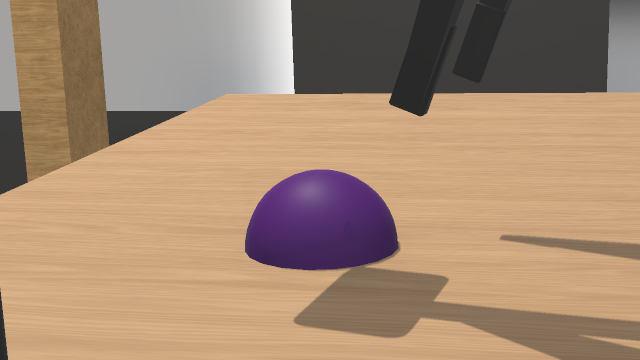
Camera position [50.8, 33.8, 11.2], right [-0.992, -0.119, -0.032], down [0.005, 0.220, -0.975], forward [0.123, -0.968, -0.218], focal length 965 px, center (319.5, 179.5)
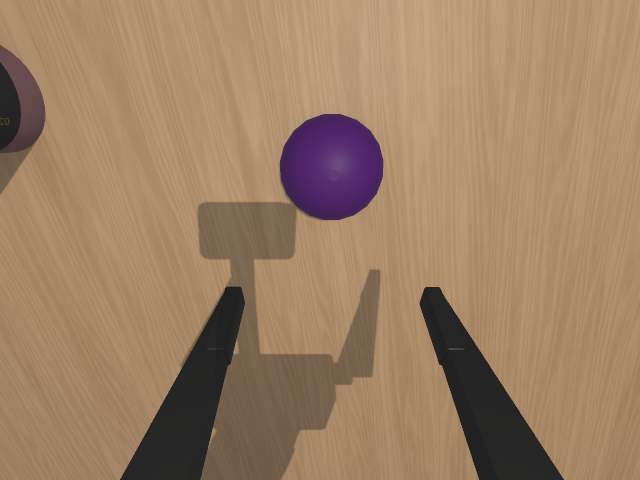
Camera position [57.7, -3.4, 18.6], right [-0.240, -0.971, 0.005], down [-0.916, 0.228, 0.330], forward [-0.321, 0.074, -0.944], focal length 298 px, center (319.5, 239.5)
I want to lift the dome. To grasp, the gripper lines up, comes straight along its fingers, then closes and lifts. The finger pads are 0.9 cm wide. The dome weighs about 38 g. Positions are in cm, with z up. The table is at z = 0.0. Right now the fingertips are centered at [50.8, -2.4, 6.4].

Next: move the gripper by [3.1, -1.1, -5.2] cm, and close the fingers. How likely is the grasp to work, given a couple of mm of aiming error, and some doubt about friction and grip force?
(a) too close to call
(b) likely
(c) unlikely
c

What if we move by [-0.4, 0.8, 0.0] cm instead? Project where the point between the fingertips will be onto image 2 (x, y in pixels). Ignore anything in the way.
[318, 306]

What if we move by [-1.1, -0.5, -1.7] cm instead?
[344, 295]

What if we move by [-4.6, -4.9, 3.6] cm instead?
[487, 418]

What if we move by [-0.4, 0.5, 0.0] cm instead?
[324, 303]
